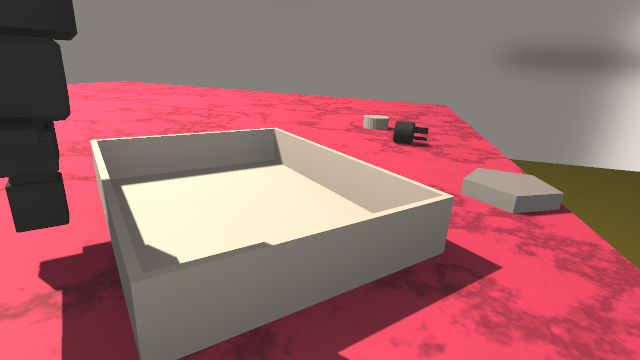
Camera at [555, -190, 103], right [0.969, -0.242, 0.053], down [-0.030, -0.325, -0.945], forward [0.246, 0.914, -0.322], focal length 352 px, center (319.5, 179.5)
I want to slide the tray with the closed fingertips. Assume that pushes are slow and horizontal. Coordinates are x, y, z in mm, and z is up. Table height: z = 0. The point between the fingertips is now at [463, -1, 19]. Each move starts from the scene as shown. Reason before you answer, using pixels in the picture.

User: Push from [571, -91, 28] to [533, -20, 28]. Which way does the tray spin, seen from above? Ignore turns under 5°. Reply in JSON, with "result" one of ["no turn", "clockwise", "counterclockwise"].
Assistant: Center of mass: [243, 199]
Path: [282, 294] to [186, 213]
Looking along the push, its line passes 54 mm left of the center of mass.
Pushing on the left turns it clockwise.
Answer: {"result": "clockwise"}

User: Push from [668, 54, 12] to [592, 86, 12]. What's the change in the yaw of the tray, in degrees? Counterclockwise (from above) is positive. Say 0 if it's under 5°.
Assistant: Center of mass: [243, 199]
Path: [377, 185] to [276, 175]
Looking along the push, its line passes 54 mm right of the center of mass.
Pushing on the right turns it counterclockwise.
Answer: 21

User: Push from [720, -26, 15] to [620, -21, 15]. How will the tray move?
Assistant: Center of mass: [243, 199]
Path: [505, 220] to [350, 226]
Looking along the push, its line passes 58 mm left of the center of mass.
Pushing on the left turns it clockwise.
Answer: It slides, and turns clockwise by about 20° (seen from above).

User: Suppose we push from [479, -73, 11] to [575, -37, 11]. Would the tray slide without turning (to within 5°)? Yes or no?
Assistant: Center of mass: [243, 199]
Path: [1, 332] to [274, 254]
Looking along the push, its line passes 77 mm right of the center of mass.
Pushing on the right turns it counterclockwise.
Answer: No

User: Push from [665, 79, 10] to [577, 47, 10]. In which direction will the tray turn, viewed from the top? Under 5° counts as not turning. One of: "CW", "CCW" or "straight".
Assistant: Center of mass: [243, 199]
Path: [362, 176] to [262, 194]
Looking along the push, its line passes 1 mm right of the center of mass.
That leaves almost no lever to turn it.
Answer: straight

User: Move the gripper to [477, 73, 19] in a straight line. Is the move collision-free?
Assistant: Path of the gripper's tip: [44, 222] to [117, 175]
Height above the table: 19 mm to 19 mm
After 33 mm, a finger hits the tray at [102, 194].
Answer: No
